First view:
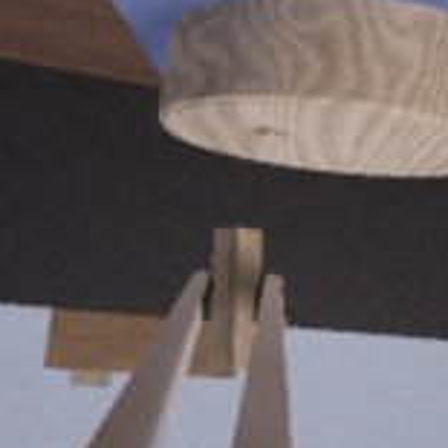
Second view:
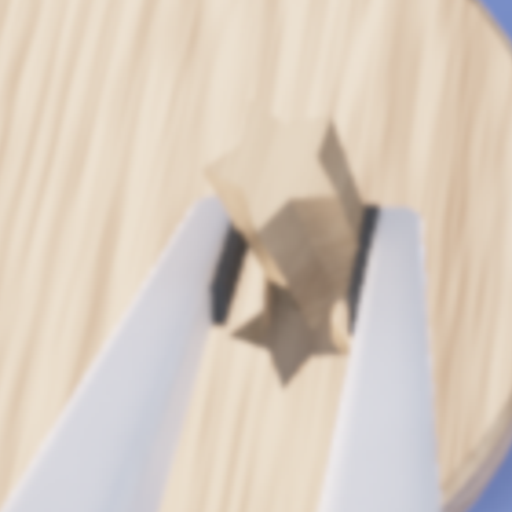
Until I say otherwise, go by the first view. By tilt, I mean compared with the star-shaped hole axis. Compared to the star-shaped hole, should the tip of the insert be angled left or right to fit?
Right.
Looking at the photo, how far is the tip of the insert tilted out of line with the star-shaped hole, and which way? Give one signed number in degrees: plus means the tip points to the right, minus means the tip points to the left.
-5°
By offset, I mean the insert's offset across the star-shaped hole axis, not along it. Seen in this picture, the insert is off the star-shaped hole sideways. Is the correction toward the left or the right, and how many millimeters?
Toward the right, 5 mm
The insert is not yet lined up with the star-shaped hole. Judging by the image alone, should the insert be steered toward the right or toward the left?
Toward the right
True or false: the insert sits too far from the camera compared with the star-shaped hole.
False
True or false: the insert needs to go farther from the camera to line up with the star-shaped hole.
True
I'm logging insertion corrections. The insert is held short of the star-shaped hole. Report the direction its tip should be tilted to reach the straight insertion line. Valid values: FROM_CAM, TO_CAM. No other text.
TO_CAM
